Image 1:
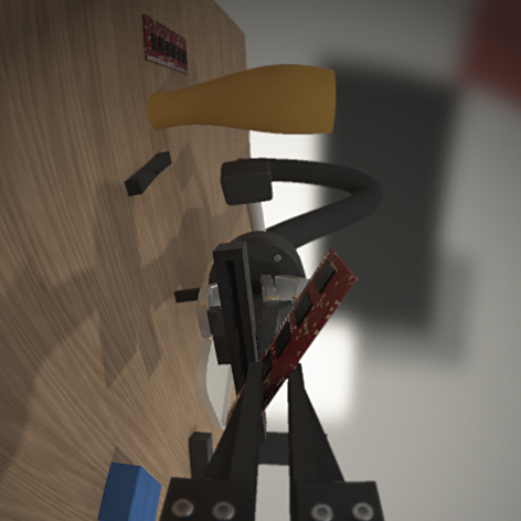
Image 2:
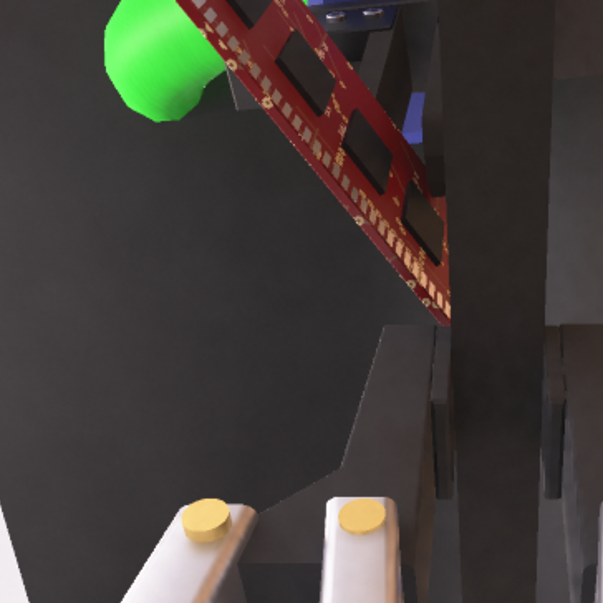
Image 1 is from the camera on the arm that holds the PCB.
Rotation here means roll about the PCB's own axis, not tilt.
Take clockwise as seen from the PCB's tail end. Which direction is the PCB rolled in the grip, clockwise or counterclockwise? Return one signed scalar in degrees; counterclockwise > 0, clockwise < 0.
-28.4
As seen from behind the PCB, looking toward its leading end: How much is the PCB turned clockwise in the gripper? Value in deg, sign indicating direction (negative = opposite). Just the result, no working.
28.4
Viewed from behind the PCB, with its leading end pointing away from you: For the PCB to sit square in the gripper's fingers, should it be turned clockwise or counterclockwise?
Counterclockwise
